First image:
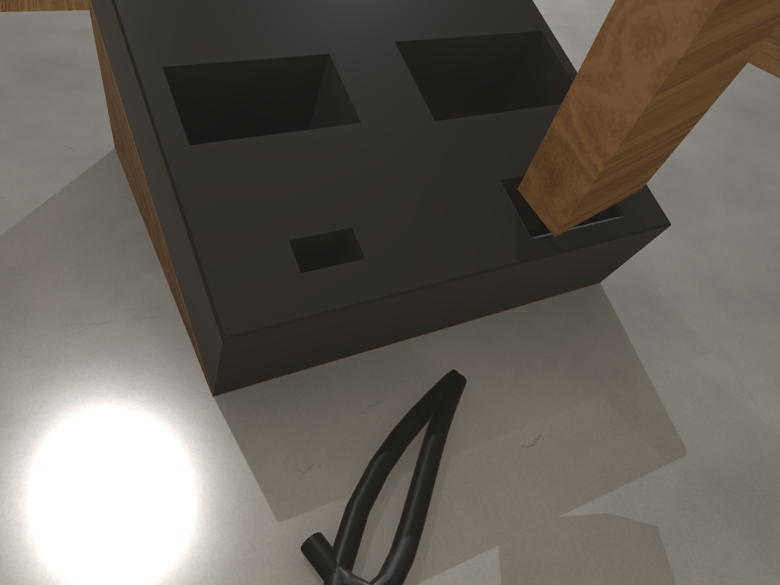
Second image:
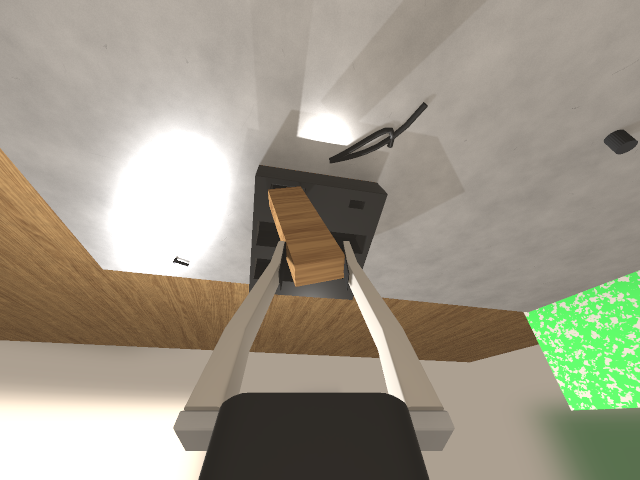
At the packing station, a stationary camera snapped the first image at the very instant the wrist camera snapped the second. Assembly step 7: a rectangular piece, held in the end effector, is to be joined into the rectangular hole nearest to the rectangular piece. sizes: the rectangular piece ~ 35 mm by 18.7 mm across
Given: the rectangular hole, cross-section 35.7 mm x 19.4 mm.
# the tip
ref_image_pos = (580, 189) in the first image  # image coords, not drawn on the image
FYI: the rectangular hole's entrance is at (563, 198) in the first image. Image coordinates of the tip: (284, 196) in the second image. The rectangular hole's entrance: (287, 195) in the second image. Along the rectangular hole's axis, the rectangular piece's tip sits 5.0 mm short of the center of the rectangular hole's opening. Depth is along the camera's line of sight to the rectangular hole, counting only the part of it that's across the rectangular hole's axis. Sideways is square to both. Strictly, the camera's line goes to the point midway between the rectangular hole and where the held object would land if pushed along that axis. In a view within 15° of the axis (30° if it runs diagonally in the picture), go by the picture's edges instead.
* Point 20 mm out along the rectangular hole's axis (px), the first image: (600, 158)
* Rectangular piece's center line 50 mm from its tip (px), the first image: (660, 72)
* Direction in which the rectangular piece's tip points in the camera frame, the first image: [-0.10, 0.40, 0.91]
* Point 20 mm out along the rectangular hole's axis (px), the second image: (287, 202)
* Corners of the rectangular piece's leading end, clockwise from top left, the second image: (267, 189), (300, 186), (300, 202), (269, 205)
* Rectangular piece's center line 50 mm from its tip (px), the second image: (294, 217)
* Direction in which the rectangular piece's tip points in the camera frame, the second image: [-0.27, -0.55, 0.79]
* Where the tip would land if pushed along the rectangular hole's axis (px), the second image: (284, 194)
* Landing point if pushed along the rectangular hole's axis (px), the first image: (571, 198)
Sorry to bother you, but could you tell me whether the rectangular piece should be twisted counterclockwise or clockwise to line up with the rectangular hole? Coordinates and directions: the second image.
Clockwise
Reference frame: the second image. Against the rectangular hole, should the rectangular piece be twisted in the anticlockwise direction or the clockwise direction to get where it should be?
clockwise
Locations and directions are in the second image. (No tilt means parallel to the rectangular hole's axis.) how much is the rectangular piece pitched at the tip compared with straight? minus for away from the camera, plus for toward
+2°
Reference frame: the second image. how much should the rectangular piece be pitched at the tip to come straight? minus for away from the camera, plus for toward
-2°
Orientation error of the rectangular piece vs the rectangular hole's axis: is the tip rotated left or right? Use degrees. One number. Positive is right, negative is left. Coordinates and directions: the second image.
-11
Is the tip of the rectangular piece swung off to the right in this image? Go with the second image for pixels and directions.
No.
